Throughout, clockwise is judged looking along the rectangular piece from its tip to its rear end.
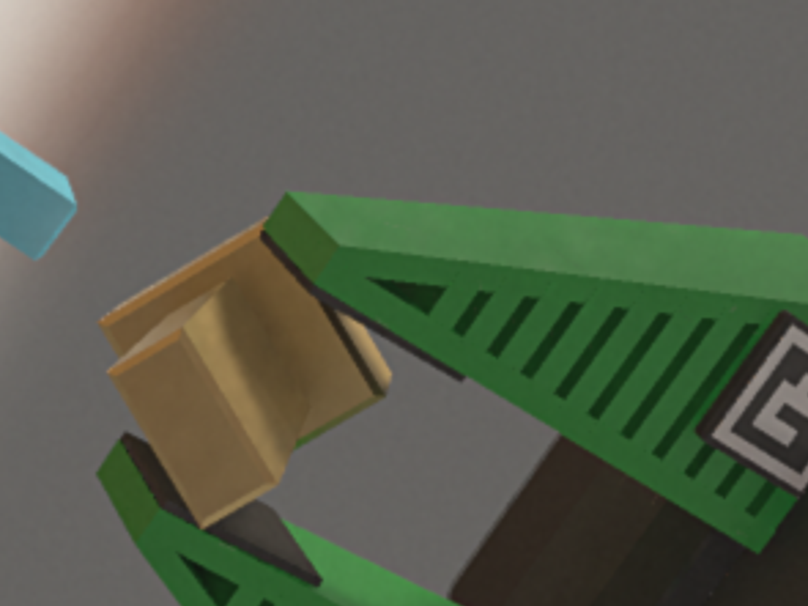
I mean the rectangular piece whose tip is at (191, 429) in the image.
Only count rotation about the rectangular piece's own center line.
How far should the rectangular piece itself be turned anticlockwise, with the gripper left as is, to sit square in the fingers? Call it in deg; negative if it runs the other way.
24.9
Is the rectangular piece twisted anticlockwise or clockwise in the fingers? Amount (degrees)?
24.9° clockwise
